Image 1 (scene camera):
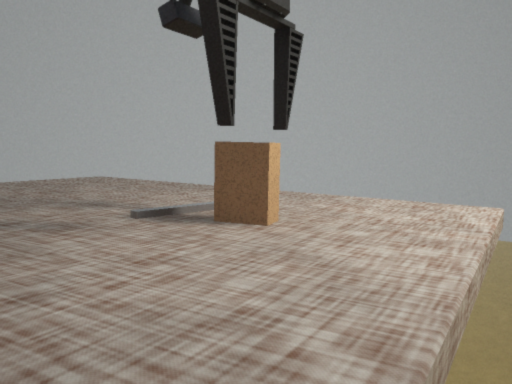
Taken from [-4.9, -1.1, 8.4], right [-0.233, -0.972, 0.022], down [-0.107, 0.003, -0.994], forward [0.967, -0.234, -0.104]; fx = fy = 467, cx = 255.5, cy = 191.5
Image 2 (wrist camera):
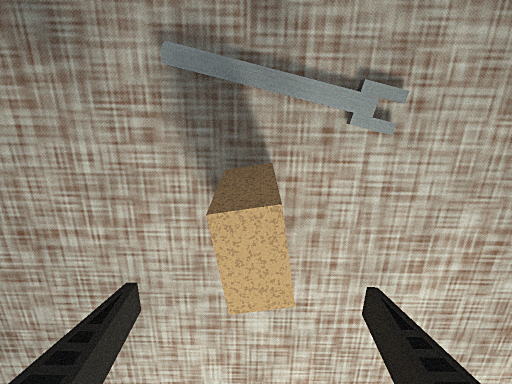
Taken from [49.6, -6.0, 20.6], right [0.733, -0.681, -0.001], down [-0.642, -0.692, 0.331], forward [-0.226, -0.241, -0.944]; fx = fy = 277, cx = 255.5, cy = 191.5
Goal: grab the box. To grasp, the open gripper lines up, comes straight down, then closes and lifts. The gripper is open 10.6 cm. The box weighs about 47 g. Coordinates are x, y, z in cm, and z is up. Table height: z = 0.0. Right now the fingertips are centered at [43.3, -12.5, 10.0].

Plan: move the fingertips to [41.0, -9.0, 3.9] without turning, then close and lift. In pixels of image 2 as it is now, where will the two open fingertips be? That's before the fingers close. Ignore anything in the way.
[113, 221] and [271, 224]

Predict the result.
A finger hits the box on the way in.

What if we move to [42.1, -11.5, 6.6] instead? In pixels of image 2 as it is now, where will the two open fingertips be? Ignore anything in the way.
[135, 258] and [315, 261]

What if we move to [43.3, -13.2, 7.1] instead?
[168, 269] and [352, 272]
